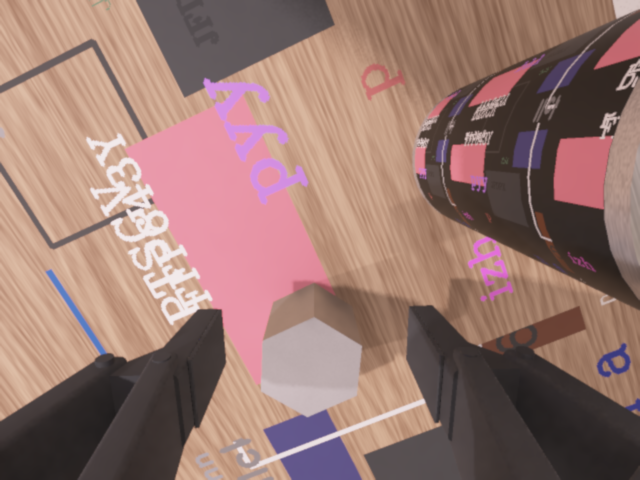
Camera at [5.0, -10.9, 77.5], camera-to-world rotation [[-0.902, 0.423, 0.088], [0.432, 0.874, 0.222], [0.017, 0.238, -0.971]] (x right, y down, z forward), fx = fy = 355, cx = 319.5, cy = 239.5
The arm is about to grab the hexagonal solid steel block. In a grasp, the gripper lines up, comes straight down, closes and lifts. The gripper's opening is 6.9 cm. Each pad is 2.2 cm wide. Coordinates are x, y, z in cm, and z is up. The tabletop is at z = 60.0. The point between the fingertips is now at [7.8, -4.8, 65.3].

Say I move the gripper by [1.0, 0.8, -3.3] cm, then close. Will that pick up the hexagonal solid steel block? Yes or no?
Yes
